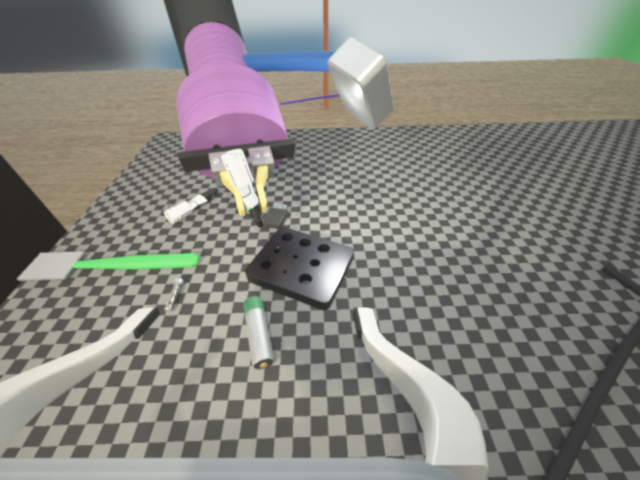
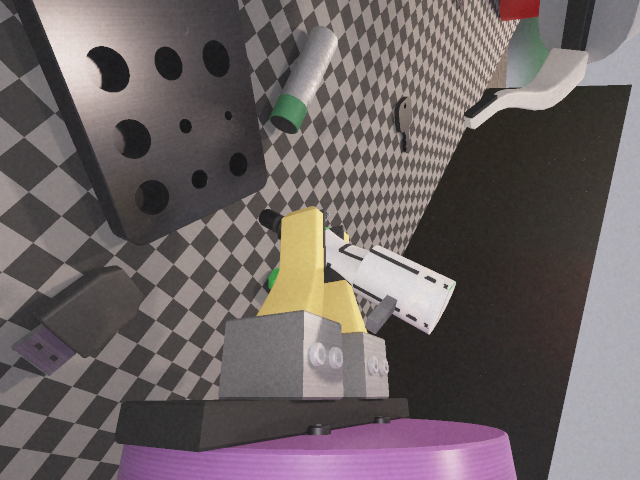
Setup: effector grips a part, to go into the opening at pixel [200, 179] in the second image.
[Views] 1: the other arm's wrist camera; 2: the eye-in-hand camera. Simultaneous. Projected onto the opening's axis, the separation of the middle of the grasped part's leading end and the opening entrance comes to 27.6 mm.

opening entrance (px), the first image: (277, 250)
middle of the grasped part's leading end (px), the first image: (260, 225)
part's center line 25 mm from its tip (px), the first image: (250, 199)
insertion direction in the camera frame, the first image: [0.02, 0.71, 0.70]
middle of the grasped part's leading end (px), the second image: (264, 216)
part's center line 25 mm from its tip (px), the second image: (324, 247)
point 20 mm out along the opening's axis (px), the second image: (237, 186)
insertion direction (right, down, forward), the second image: [-0.80, -0.22, 0.56]
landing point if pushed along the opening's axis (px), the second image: (212, 203)
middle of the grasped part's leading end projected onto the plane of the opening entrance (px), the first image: (265, 248)
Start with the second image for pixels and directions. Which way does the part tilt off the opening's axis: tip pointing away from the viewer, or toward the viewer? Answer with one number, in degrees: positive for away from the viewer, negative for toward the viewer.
-5
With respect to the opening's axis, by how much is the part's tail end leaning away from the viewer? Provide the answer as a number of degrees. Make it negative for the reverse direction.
+5
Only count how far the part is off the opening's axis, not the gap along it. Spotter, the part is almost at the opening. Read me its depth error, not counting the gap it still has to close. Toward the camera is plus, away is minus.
-7.3 mm
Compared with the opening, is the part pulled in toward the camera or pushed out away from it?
Pushed out
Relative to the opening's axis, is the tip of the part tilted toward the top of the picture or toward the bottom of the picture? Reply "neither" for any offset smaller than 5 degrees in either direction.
up
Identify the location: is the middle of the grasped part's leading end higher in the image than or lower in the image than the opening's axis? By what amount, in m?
0.0075 m lower
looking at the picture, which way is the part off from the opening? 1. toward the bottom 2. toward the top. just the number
1
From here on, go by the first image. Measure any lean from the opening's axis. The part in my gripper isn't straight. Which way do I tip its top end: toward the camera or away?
Toward the camera.
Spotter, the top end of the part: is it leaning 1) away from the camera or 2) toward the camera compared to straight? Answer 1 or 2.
1
